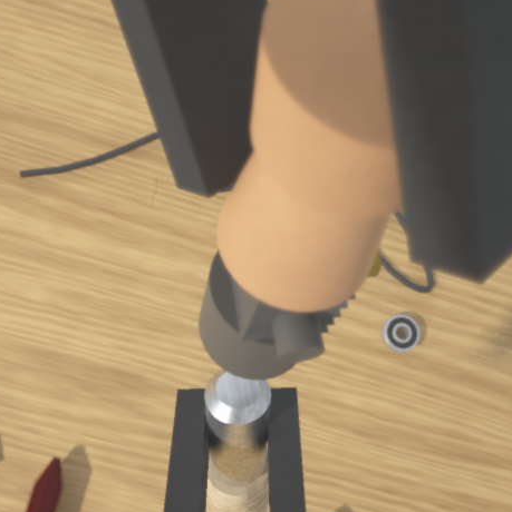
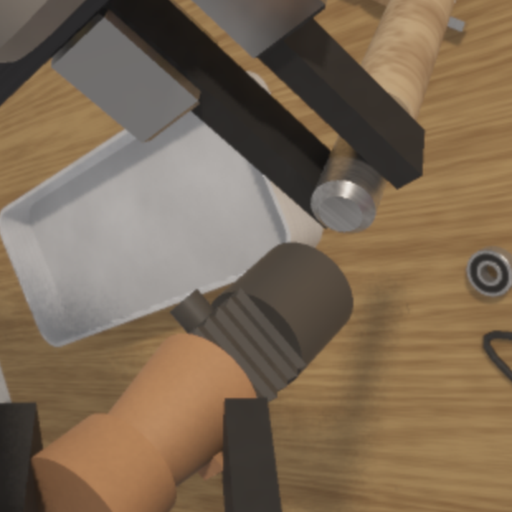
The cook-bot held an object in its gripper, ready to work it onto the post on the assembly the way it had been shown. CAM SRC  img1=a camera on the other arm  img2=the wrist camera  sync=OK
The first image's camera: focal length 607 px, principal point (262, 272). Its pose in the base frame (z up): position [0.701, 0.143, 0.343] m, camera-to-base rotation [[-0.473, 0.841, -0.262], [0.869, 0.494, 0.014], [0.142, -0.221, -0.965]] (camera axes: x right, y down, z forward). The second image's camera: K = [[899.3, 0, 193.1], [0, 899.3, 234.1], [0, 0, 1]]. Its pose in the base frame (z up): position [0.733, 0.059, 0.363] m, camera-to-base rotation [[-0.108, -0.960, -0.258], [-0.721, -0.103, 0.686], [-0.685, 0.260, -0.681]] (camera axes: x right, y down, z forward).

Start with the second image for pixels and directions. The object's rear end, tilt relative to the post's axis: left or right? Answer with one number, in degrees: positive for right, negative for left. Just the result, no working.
-16.8
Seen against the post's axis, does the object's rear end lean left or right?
Left
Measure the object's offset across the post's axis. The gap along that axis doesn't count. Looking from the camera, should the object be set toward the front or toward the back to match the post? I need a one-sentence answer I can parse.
It should be set toward the front.
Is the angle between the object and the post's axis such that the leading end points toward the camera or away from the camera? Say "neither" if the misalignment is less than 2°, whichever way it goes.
neither
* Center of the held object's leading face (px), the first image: (254, 326)
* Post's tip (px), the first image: (237, 388)
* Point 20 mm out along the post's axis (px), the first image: (238, 322)
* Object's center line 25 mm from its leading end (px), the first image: (289, 252)
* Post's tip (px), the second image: (340, 214)
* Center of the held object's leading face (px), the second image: (307, 287)
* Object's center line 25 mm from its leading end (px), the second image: (221, 371)
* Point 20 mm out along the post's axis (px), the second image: (312, 286)
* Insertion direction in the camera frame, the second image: [0.35, -0.61, 0.71]
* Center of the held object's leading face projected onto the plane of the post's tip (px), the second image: (332, 222)
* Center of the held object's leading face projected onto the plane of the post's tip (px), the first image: (252, 384)
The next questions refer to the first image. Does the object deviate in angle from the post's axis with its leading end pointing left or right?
Left
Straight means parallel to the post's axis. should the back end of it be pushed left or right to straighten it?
left
